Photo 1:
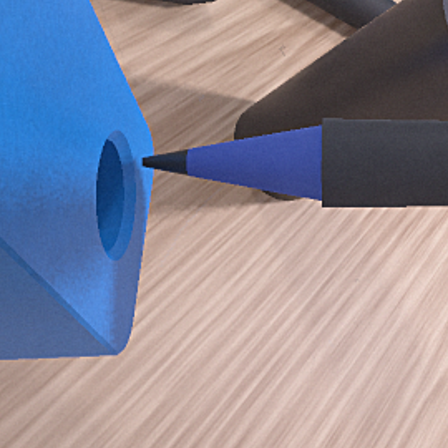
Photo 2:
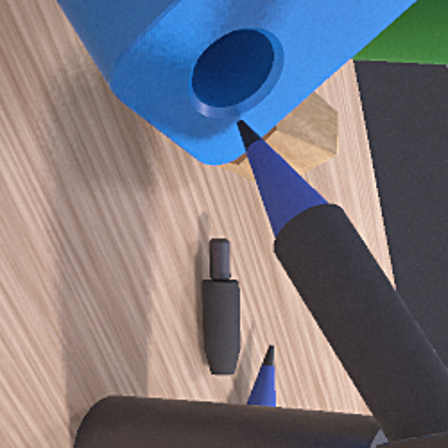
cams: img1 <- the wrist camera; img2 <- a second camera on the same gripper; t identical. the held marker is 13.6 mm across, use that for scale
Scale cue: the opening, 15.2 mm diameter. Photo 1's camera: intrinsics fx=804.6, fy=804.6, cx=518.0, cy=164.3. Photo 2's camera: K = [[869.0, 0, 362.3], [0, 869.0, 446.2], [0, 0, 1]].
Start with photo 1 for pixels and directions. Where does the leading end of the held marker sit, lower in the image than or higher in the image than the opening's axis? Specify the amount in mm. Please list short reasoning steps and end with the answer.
Leading end at (142, 162), opening at (117, 195)
Gap along the axis ≈ 1.1 mm
Pushed straight in, it lands at (134, 162)
Its miss has a component of 33.1 px up in the image
Scale that way ≈ 7.11 px/mm
Offset = 33.1 / 7.11 = 4.7 mm
Answer: Higher, 4.7 mm
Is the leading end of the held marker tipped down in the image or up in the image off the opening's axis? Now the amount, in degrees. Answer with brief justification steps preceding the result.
Leading end at (142, 162)
30 mm back along its center line: (352, 163)
If it were straight, that would be at (352, 162)
The difference has a component of 1.0 px down in the image
At about 6.52 px/mm, that's 1.0 / 6.52 = 0.2 mm
Its back end leans asin(0.2 / 30) = 0° that way
Answer: 0 degrees
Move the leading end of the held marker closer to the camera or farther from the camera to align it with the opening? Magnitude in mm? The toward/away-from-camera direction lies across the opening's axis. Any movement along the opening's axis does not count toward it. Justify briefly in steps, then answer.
Photo 1: leading end at (142, 162), opening at (117, 195)
Photo 2: leading end at (240, 122), opening at (237, 75)
Let g be the gap along the axis, d the offset away from photo 1's camera, and s the offset downward in photo 1
s ≈ -4.7 mm
In photo 1 it looks 3.3 mm out along the axis: 0.96 g + 0.27 d + 0.01 s = 3.3
In photo 2 it looks -4.2 mm across the axis (right is positive): -0.83 d - 0.56 s = -4.2
Solving: g = 1.2 mm, d = 8.2 mm
Answer: Closer, 8.2 mm
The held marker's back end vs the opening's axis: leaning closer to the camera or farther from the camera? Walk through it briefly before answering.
If it were straight, the held marker would be seen about 76° from end-on
It's seen about 77° from end-on
Its back end leans 77 - 76 = 1° farther from the camera, so its leading end points closer to the camera
Answer: Farther
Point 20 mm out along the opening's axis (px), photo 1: (270, 194)
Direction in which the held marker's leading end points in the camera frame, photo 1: [-0.98, -0.01, -0.21]
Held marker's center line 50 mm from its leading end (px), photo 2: (382, 349)
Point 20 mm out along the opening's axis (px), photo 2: (295, 161)
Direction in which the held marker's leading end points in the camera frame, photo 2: [-0.49, -0.82, 0.29]
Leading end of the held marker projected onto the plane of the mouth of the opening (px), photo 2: (237, 118)
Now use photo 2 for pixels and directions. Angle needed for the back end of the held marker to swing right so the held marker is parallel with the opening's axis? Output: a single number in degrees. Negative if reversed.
1
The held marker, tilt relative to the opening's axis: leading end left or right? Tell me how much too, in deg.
Right, 1 degree
